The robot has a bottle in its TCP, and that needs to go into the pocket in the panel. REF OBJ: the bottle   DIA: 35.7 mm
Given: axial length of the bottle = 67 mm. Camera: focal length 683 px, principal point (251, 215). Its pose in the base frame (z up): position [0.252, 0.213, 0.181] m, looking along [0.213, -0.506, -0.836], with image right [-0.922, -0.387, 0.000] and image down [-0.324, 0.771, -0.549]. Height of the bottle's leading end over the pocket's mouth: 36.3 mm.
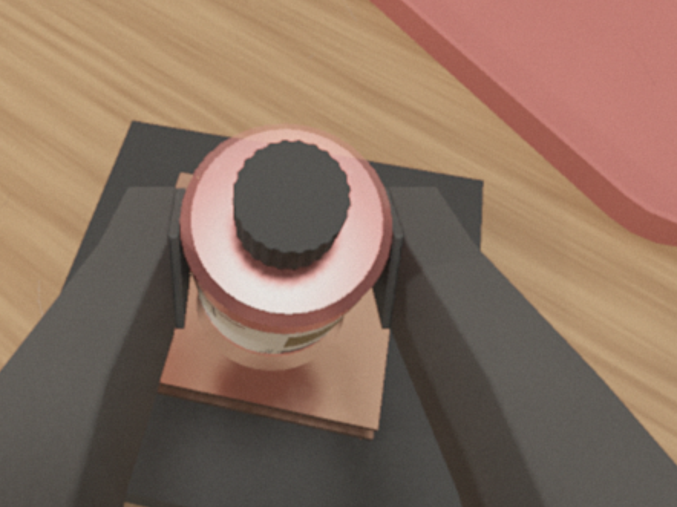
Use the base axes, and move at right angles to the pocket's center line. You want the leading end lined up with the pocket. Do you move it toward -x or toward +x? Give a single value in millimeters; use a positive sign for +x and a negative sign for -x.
4.8
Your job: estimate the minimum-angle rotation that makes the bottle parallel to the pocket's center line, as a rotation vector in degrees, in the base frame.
[15, 7, 0]
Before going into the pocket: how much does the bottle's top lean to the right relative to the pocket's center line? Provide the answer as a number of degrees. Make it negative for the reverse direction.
1.7
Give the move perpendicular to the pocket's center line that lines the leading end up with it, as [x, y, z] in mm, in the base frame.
[4.8, -12.8, 0.0]
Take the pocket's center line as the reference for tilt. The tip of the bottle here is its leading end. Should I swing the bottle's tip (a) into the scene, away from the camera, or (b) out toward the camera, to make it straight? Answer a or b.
b
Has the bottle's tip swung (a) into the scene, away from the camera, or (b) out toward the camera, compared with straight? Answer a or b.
a
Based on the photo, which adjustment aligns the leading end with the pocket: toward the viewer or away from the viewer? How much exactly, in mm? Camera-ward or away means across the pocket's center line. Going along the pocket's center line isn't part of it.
13.6 mm away
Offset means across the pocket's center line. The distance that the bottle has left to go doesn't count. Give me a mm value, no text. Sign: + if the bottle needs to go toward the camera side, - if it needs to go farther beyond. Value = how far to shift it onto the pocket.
-13.6
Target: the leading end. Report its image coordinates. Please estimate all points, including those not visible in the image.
(272, 282)
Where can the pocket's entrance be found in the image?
(270, 298)
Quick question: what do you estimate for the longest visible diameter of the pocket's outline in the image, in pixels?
149
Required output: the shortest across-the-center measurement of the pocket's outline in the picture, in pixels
134
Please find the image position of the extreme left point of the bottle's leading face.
(208, 278)
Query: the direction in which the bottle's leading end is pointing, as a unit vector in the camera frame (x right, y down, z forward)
[-0.01, 0.29, 0.96]
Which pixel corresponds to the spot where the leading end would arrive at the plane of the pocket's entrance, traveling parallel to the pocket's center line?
(269, 341)
